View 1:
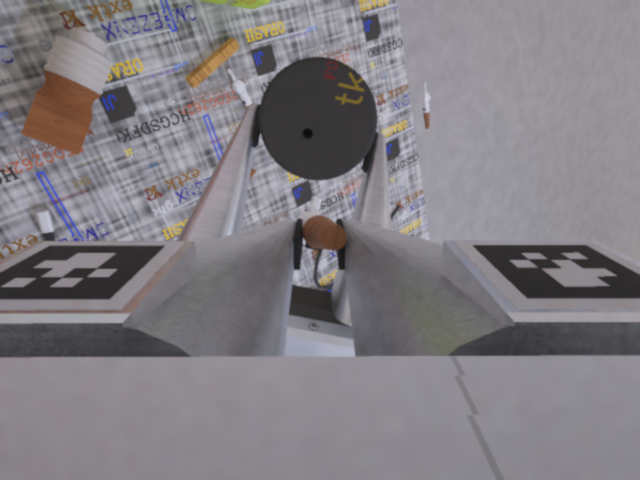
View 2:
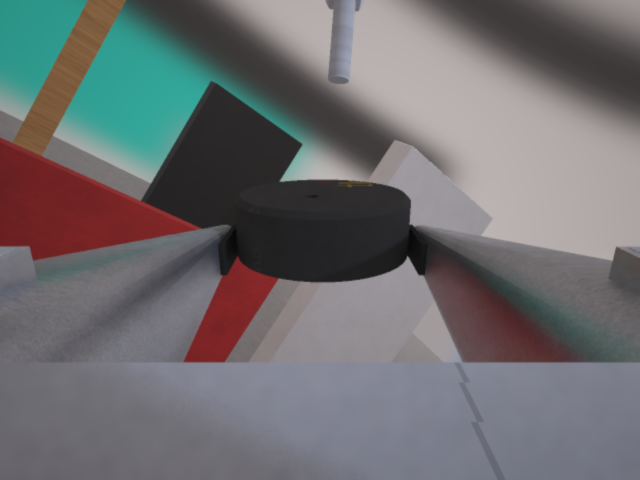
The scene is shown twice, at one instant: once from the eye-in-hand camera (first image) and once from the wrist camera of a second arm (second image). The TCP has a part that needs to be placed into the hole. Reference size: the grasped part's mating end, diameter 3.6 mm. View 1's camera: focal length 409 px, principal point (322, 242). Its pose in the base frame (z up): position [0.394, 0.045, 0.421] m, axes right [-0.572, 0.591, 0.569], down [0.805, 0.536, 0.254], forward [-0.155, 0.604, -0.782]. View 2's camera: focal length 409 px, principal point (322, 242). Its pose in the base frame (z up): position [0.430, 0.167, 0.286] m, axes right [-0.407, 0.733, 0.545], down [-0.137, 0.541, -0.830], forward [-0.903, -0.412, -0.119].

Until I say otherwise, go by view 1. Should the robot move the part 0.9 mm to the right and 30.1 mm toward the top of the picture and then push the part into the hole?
Not yet. Tilt the part's rear end 8° to the left and 15° toward the bottom of the picture, pivoting on its tip. Then make that move, and push it straight in.

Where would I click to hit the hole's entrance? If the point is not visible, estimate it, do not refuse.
(307, 133)

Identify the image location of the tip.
(304, 226)

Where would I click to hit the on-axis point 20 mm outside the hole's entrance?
(306, 138)

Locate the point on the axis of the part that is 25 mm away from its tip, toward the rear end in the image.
(312, 229)

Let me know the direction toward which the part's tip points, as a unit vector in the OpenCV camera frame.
[-0.14, -0.08, 0.99]

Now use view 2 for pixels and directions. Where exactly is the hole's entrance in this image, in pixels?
(310, 196)

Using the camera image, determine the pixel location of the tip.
(338, 80)

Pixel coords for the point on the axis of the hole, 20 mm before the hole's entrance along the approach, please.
(310, 114)

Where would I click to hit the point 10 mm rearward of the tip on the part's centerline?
(343, 19)

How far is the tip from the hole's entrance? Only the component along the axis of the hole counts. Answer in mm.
25.6 mm

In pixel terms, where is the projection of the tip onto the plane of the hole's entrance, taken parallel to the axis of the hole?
(337, 228)

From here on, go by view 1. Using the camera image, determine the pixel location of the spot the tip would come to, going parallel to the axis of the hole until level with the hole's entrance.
(306, 208)
